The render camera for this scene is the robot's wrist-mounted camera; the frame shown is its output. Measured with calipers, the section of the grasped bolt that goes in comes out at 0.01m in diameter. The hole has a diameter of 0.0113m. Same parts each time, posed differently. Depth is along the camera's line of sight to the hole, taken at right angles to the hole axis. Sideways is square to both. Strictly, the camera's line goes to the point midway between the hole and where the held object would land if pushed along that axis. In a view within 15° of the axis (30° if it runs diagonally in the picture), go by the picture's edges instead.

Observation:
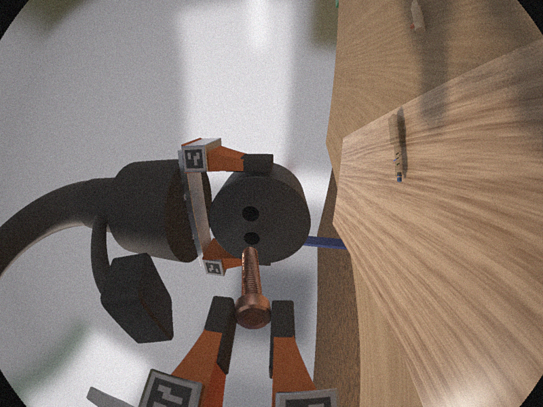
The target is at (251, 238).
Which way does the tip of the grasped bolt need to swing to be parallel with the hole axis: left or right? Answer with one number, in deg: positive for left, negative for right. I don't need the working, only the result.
-6

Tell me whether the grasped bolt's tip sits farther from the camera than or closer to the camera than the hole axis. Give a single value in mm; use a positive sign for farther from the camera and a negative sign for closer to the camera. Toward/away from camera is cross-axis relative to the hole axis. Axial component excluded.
3.9

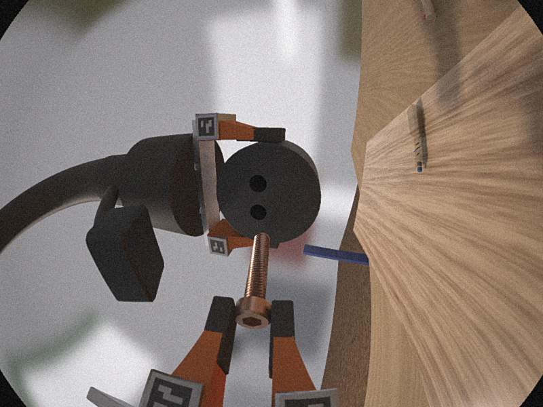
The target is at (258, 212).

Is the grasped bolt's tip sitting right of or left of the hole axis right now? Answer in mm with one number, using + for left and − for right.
-9.3

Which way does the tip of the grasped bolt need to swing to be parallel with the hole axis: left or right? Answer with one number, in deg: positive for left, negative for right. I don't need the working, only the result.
-9

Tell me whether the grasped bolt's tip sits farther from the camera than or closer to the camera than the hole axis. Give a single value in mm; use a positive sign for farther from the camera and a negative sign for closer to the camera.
9.4

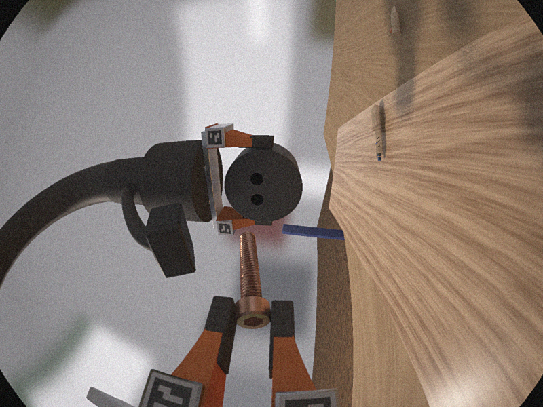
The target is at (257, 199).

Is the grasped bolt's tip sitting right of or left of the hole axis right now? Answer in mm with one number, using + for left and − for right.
1.2

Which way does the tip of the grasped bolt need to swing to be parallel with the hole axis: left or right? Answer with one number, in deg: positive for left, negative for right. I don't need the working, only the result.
-9

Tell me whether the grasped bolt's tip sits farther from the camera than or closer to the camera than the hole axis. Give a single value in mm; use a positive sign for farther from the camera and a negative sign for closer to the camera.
-3.7

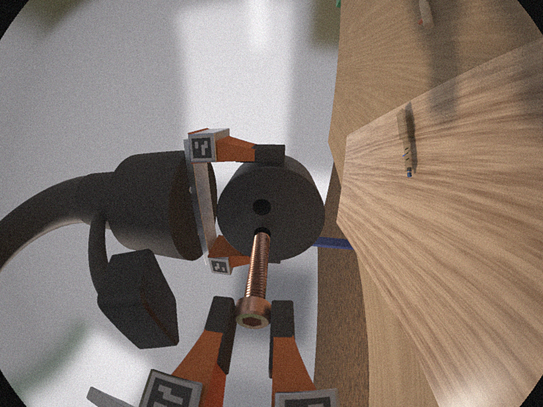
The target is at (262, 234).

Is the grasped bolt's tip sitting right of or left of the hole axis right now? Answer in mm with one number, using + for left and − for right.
-0.2

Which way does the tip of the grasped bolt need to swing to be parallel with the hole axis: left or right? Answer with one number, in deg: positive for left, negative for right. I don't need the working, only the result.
0

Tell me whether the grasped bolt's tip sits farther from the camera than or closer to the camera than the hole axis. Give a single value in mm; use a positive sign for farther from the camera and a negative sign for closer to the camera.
0.0

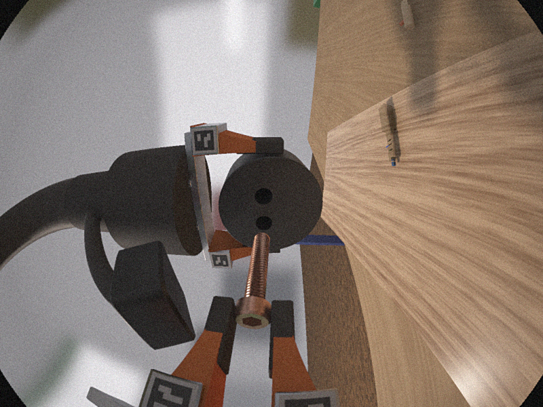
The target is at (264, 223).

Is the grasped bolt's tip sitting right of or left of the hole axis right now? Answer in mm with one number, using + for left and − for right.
2.0

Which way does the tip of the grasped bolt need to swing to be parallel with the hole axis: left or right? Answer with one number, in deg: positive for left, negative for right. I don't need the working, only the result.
7

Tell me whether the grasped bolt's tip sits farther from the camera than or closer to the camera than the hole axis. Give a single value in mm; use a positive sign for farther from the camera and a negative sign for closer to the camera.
3.9

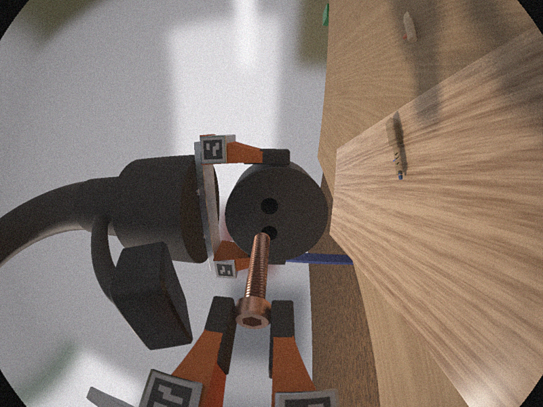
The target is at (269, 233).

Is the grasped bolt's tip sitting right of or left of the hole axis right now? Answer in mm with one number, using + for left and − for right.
4.8

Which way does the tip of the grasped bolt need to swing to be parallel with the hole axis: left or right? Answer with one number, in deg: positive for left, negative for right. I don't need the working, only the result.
3

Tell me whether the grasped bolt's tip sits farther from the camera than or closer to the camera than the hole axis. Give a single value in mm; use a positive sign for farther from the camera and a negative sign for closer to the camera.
-1.3

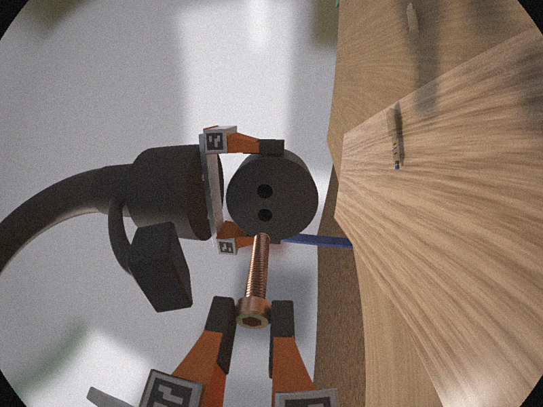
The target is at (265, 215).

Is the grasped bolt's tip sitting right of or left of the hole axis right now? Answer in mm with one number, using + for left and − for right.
0.0

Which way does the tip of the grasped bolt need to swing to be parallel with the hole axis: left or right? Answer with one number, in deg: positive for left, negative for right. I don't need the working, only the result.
0

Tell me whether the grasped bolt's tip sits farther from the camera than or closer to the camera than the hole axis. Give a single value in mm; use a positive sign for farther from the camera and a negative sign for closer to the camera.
0.0

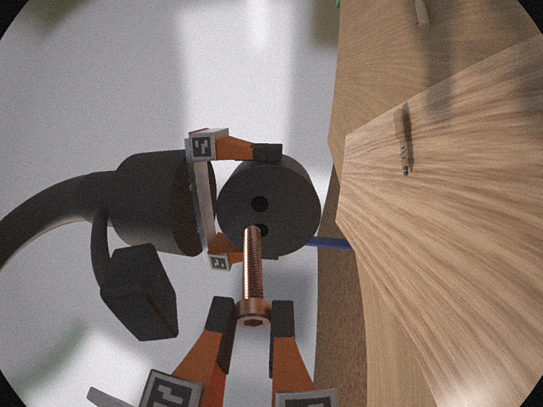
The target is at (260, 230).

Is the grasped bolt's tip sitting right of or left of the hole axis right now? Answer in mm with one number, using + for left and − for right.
4.9

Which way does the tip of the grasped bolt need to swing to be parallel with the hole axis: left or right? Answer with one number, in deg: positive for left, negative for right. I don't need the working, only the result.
-7

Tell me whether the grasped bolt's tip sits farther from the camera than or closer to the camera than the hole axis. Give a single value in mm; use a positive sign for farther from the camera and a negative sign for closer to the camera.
-4.9
